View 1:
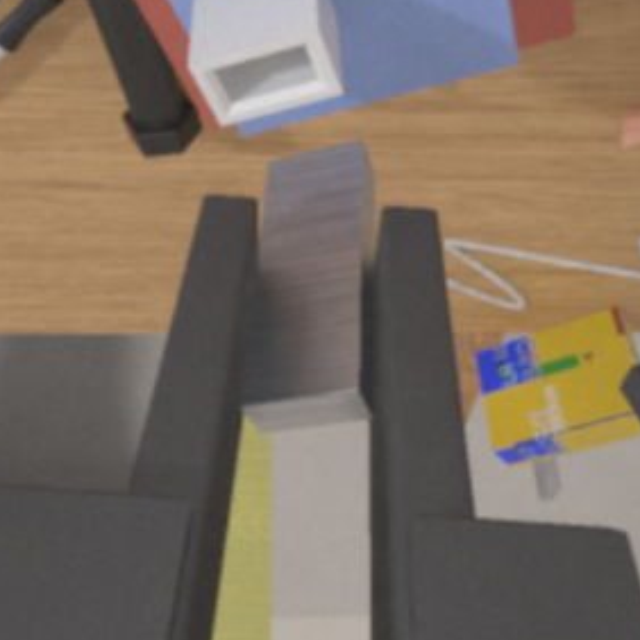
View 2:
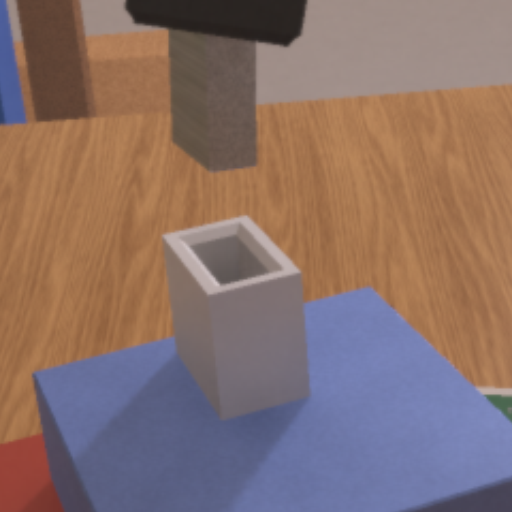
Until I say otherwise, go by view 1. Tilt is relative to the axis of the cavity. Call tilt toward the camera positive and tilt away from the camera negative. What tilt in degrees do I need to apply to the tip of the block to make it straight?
+4.1°
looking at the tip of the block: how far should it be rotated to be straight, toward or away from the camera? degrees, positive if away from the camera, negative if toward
-4.1°
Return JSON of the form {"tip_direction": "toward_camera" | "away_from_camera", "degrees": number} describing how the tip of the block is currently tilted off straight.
{"tip_direction": "away_from_camera", "degrees": 4.1}
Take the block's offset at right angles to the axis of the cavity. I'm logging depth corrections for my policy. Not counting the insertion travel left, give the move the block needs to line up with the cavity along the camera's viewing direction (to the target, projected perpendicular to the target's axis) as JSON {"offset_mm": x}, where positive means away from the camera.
{"offset_mm": -0.7}
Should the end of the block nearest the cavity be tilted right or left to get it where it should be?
left
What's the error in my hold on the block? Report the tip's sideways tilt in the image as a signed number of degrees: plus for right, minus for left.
4.6°
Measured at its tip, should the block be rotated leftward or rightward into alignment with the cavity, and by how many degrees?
Leftward, 4.6°
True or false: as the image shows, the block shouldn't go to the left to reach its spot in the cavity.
False
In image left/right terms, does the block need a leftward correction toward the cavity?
Yes
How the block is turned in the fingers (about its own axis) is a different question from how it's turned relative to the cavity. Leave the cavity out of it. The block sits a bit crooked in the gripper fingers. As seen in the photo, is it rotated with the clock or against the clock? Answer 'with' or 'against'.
against
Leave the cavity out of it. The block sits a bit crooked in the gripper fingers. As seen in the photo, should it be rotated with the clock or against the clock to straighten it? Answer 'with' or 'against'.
with
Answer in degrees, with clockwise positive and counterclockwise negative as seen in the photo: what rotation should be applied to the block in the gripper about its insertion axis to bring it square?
+21.7°
